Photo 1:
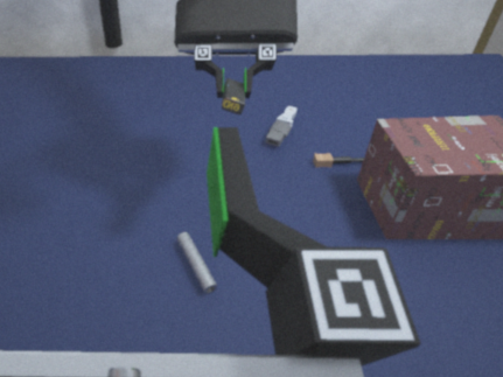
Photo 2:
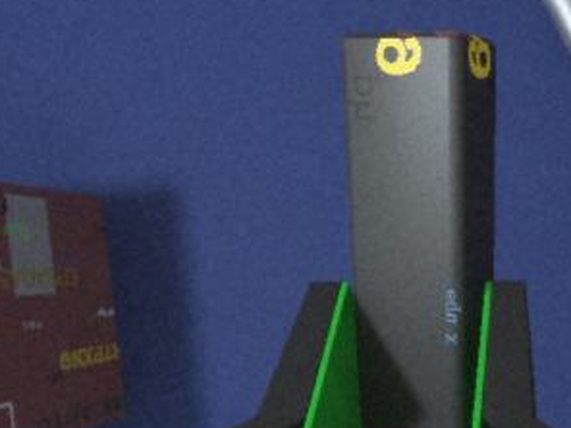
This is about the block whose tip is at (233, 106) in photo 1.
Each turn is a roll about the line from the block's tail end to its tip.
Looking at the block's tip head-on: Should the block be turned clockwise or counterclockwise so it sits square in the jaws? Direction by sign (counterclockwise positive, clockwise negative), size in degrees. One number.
18
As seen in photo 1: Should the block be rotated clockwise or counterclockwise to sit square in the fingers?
counterclockwise
